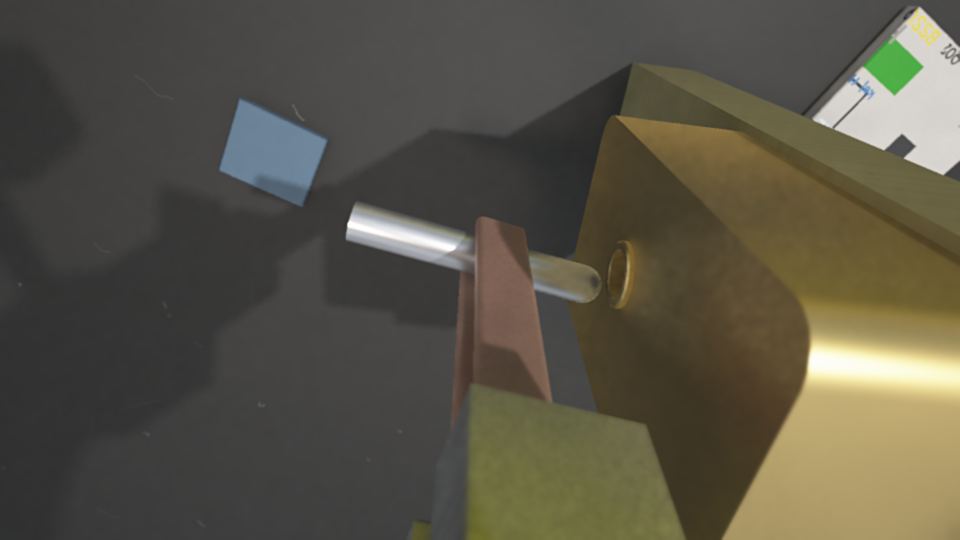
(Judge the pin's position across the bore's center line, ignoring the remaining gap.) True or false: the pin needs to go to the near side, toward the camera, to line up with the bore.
True
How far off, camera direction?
6.7 mm too far from the camera.
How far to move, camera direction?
6.7 mm toward the camera.
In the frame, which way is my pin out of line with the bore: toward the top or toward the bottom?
bottom
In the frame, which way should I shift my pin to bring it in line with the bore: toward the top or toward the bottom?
top
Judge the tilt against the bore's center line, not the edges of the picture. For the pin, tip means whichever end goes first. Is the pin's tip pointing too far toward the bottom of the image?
Yes
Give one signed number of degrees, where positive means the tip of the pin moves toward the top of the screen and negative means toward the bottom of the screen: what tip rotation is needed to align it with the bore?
9
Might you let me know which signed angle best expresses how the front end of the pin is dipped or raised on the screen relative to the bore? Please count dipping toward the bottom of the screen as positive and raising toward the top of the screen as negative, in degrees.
+9°
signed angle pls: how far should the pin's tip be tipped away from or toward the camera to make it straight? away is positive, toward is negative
-6°
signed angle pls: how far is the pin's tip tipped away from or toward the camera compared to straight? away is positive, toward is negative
+6°
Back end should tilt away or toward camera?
away
